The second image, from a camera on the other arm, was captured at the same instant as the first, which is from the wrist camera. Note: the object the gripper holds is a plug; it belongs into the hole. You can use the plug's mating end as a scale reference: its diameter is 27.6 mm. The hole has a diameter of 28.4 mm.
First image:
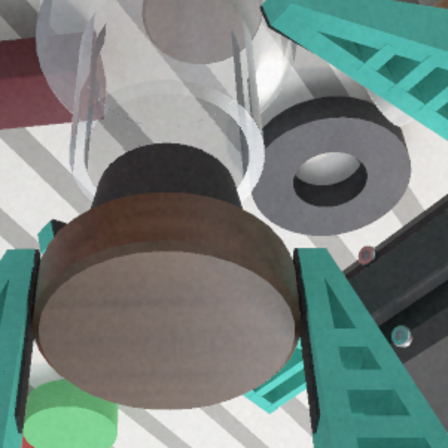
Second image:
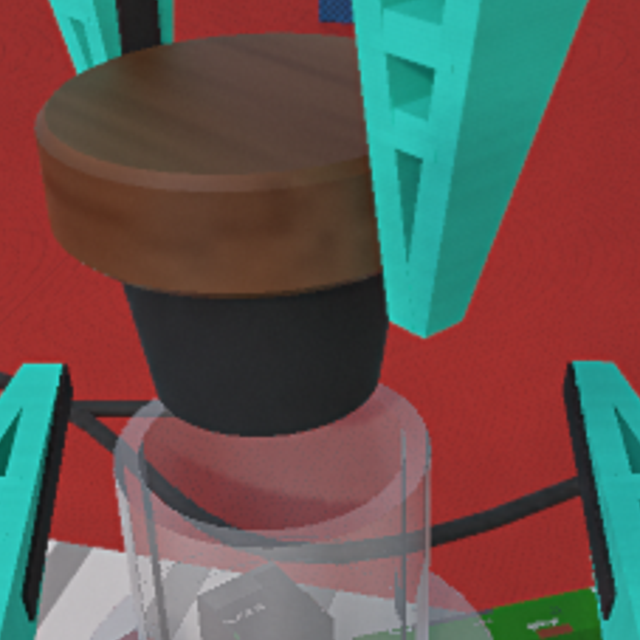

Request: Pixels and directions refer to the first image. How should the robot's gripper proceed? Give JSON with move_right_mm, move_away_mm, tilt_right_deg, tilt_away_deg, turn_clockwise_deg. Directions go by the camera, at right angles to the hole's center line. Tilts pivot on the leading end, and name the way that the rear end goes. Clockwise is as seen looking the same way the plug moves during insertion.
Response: {"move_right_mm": 0.0, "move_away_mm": 0.0, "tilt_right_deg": 0, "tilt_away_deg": 0, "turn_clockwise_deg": 0}

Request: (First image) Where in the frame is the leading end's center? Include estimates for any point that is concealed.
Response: x=166, y=196

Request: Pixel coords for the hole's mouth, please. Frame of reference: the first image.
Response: x=166, y=160

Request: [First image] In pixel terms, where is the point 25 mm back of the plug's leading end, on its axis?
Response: x=166, y=314

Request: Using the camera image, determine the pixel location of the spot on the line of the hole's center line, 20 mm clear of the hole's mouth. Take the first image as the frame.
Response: x=166, y=244

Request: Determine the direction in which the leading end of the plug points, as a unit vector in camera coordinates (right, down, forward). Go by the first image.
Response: [0.01, -0.73, 0.68]

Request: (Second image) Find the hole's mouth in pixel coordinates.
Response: x=272, y=445

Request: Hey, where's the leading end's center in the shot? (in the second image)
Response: x=267, y=373

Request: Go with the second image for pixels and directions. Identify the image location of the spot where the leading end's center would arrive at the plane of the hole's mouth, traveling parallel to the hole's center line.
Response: x=272, y=445

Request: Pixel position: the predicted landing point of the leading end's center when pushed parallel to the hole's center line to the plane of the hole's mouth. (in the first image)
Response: x=166, y=160
